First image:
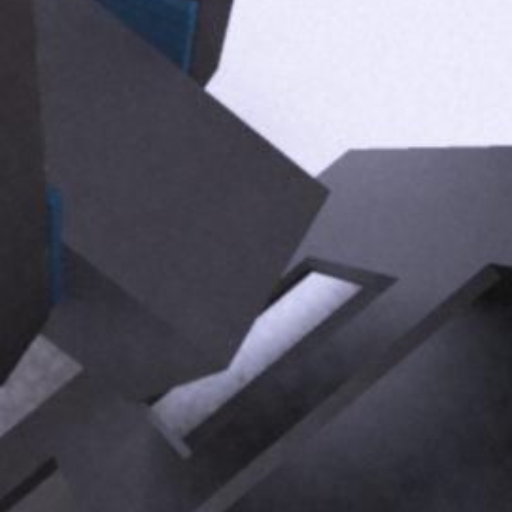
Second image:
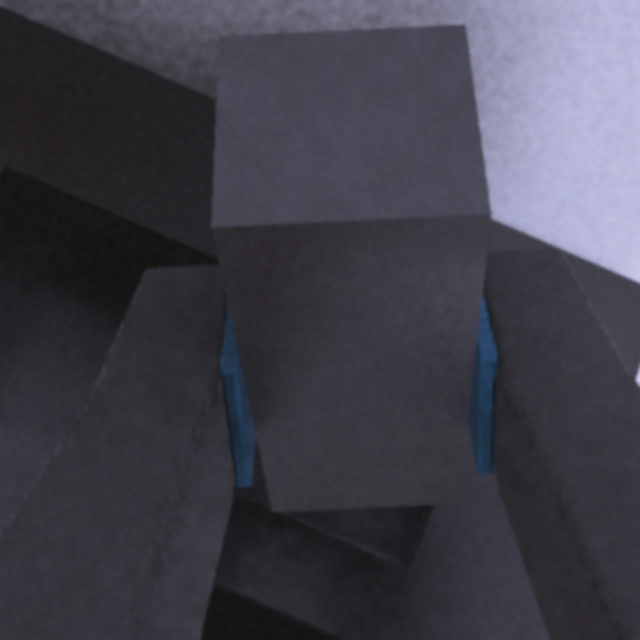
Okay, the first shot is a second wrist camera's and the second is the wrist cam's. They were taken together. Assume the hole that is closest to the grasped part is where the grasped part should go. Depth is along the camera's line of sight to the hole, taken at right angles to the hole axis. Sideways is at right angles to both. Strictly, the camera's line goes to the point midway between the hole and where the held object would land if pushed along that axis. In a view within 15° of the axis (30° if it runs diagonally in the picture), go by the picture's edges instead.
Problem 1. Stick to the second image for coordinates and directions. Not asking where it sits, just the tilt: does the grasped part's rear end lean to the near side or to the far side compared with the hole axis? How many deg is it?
1° to the far side
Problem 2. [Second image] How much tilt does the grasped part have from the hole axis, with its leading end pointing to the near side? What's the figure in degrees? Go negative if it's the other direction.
+1
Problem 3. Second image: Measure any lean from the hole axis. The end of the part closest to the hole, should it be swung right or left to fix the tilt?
It should be swung left.
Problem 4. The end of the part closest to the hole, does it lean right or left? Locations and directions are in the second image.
It leans right.
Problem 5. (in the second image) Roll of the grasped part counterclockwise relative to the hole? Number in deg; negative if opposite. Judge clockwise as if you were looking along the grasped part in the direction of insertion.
+23
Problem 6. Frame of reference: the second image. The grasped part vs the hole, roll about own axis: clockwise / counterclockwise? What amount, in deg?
23° counterclockwise
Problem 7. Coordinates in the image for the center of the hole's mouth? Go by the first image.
(253, 345)
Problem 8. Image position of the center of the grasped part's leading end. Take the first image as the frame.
(226, 301)
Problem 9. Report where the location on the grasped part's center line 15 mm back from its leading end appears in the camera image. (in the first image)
(110, 210)
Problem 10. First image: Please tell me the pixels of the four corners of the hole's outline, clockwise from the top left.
(141, 397), (304, 261), (388, 283), (190, 449)
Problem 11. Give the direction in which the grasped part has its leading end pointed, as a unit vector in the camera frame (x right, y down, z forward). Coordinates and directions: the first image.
[0.78, 0.61, 0.11]
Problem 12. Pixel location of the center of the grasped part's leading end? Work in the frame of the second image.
(361, 426)
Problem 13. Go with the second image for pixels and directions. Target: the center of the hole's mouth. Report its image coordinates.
(350, 439)
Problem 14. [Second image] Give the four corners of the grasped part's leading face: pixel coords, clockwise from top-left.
(272, 356), (443, 348), (458, 503), (272, 512)
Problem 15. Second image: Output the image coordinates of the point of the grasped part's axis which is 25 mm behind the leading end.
(355, 306)
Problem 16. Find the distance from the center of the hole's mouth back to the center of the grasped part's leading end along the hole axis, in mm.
5.4
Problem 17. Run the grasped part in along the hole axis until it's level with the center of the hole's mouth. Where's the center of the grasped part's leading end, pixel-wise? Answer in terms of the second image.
(354, 444)
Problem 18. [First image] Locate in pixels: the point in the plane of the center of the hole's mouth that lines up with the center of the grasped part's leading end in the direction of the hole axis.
(259, 342)
